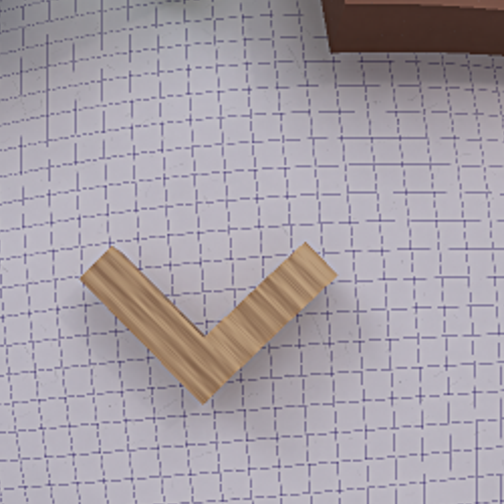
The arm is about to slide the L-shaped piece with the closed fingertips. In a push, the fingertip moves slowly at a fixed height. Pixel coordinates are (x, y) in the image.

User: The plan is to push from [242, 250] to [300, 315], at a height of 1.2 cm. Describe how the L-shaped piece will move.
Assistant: It slides, and turns clockwise by about 35° (seen from above).
